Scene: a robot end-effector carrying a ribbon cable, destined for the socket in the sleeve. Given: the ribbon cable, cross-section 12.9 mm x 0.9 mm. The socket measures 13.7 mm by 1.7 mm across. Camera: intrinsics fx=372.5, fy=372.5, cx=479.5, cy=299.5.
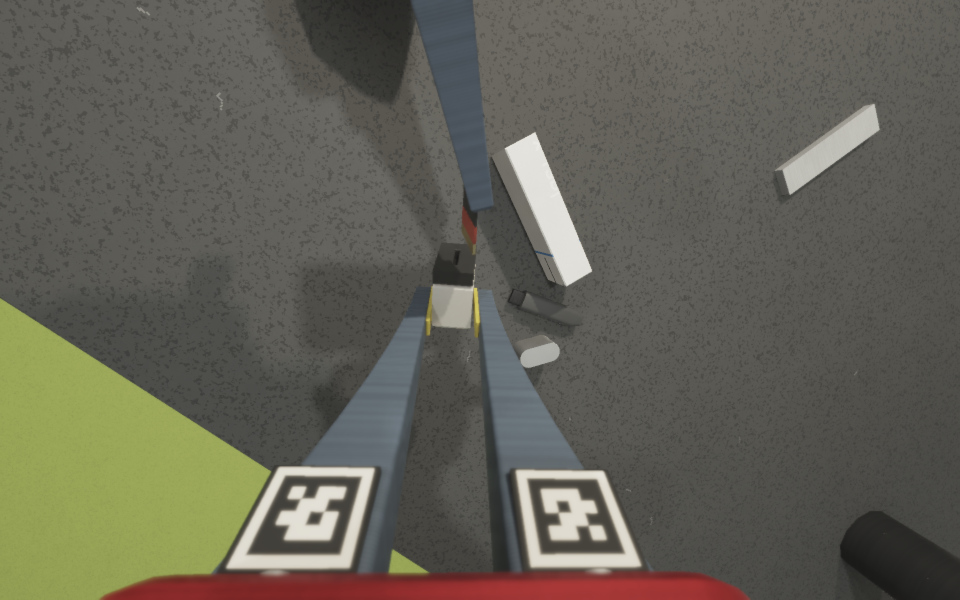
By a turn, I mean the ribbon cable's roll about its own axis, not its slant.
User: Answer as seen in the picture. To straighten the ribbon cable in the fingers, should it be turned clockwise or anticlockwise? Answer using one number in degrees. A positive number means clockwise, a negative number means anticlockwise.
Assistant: +9

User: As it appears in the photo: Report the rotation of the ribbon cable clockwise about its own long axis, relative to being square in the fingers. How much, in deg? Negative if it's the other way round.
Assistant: -9

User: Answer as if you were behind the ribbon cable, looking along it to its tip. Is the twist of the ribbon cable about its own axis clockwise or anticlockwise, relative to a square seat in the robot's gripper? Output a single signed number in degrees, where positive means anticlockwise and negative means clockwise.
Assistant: +9

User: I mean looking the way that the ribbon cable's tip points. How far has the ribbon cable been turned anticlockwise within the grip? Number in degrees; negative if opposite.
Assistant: +9
